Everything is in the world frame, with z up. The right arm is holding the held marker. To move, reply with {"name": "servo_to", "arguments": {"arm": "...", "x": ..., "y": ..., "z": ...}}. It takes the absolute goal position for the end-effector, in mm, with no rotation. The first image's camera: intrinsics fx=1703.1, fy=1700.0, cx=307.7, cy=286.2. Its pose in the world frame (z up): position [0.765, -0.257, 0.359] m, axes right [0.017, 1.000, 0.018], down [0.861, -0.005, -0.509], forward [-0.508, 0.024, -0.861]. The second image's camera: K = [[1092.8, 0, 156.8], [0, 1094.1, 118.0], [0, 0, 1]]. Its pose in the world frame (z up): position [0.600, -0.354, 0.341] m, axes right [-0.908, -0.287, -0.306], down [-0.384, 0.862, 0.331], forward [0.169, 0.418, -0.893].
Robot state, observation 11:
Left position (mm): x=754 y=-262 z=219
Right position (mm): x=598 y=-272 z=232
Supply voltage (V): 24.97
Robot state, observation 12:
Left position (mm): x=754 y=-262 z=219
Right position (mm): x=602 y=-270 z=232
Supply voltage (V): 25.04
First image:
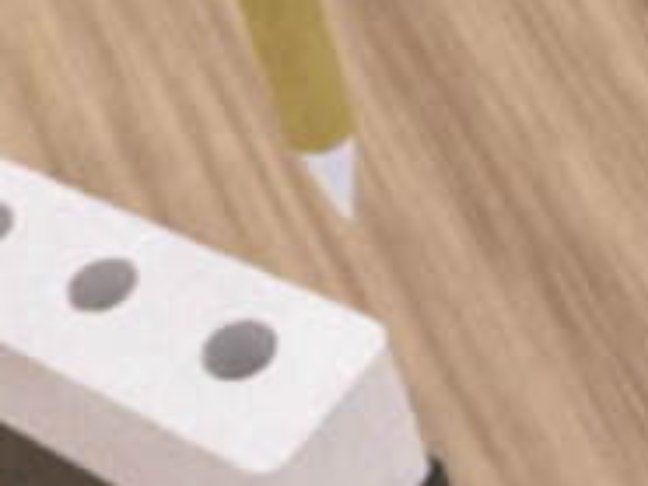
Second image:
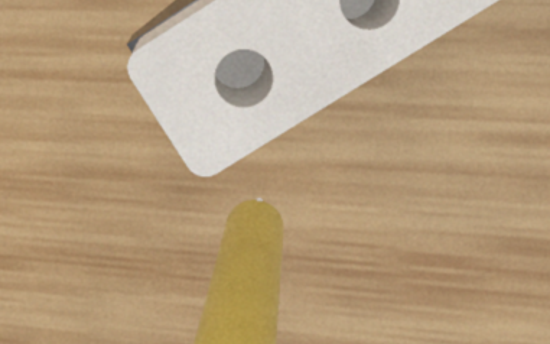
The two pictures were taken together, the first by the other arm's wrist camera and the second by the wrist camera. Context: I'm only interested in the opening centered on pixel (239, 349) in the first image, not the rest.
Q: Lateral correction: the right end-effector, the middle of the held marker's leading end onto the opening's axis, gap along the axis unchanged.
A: {"name": "servo_to", "arguments": {"arm": "right", "x": 614, "y": -292, "z": 228}}
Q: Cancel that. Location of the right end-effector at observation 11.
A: x=598 y=-272 z=232
